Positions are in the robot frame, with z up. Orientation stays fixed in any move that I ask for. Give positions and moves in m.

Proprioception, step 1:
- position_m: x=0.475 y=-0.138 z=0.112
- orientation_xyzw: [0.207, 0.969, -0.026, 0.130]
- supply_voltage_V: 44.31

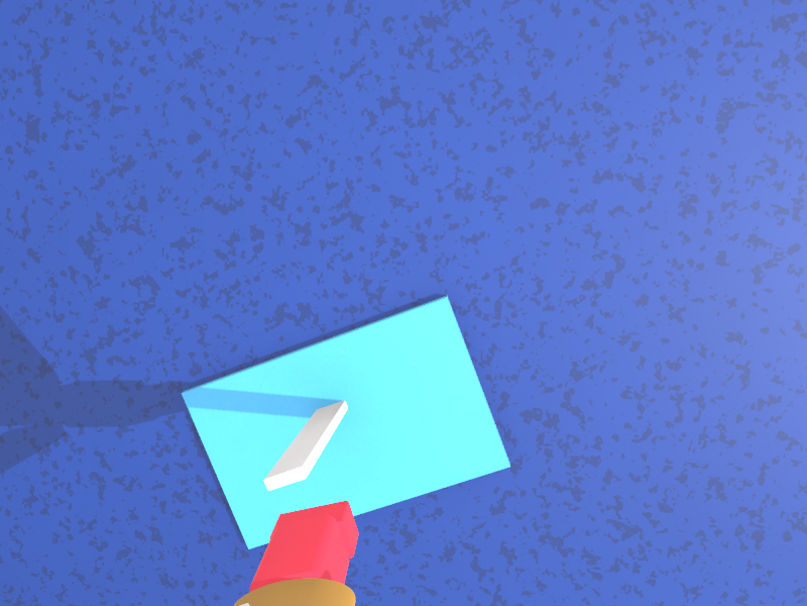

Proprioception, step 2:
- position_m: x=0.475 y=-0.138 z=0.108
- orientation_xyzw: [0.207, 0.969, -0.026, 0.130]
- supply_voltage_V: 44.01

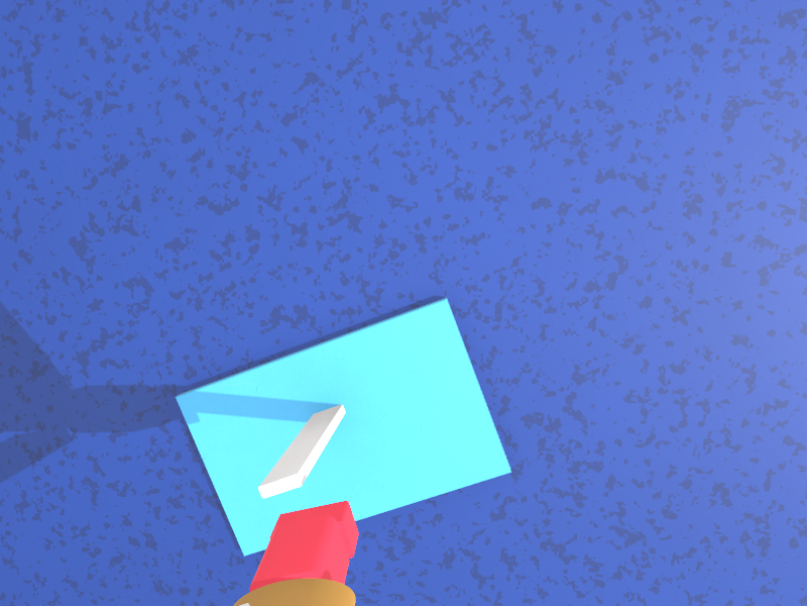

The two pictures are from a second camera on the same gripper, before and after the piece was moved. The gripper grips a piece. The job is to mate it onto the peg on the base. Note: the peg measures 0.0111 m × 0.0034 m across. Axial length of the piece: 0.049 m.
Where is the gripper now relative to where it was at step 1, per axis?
x=0.000 y=0.000 z=-0.004

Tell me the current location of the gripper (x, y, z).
x=0.475 y=-0.138 z=0.108

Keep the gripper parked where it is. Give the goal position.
x=0.475 y=-0.138 z=0.108

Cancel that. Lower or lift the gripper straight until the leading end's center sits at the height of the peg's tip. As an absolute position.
x=0.475 y=-0.138 z=0.100
